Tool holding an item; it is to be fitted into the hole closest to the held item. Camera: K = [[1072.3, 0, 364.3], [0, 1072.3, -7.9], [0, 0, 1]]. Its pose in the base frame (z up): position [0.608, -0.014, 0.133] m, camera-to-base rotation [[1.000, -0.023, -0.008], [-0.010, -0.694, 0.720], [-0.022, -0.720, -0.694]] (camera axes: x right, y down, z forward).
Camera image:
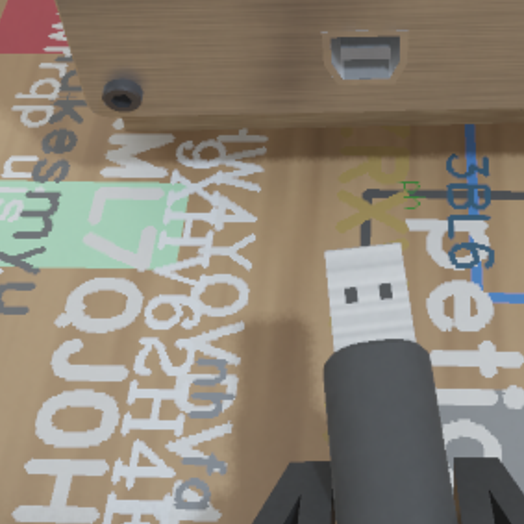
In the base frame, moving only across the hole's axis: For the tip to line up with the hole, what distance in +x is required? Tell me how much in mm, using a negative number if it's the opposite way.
0.5
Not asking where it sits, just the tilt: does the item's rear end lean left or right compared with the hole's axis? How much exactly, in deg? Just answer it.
5.7° right
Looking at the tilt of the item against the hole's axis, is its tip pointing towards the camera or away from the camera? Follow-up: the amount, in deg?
0.2° away
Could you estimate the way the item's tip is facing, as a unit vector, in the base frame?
[-0.10, 1.00, 0.00]
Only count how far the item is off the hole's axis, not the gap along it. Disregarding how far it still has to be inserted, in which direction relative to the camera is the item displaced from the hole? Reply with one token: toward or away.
toward
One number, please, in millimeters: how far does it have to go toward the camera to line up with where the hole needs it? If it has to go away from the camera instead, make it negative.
-0.7 mm
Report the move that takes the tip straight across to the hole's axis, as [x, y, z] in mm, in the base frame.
[0.5, 0.0, -0.7]
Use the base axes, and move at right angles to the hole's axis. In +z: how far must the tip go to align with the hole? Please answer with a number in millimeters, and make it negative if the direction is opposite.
-0.7
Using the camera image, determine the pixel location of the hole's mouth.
(365, 58)
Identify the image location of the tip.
(363, 264)
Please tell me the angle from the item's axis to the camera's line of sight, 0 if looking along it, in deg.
58.1
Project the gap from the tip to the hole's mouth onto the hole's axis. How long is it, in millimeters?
30.7 mm
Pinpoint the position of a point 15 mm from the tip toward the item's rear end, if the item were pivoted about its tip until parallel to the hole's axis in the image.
(364, 398)
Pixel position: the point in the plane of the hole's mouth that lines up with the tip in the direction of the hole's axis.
(361, 54)
